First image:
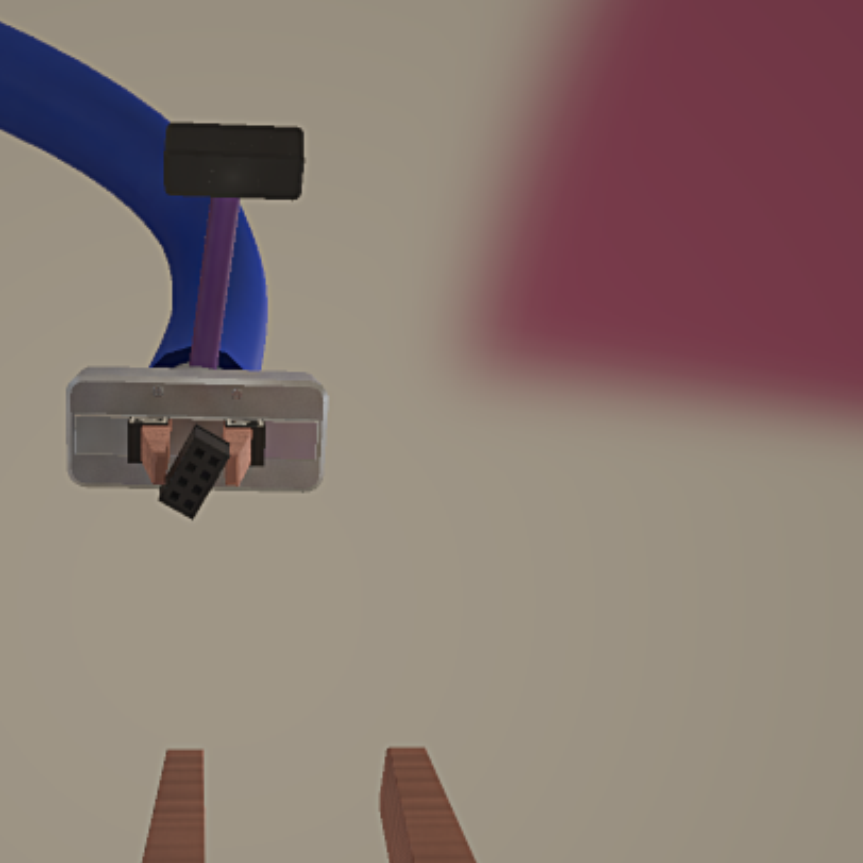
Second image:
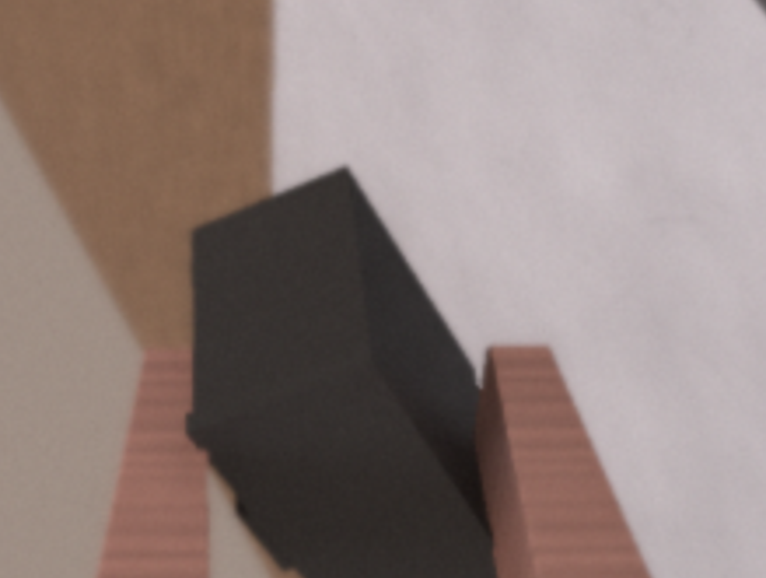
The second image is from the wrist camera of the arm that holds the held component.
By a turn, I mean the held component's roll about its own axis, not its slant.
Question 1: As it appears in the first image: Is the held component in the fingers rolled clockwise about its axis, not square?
yes

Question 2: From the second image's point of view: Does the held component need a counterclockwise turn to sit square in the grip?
no

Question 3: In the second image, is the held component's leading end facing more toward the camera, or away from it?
away
